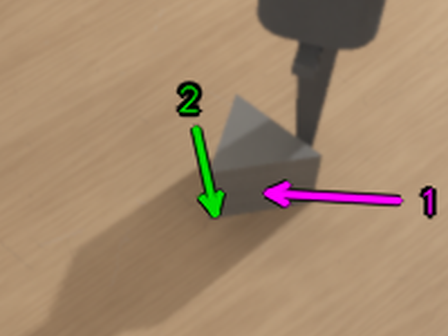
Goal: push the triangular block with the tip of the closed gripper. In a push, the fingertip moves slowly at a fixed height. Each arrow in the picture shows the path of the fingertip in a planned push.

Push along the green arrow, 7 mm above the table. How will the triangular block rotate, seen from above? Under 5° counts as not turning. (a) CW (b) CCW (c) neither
b

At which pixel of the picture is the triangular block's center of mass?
(253, 164)

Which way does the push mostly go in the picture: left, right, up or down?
down

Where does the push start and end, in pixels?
From (196, 129) to (215, 213)
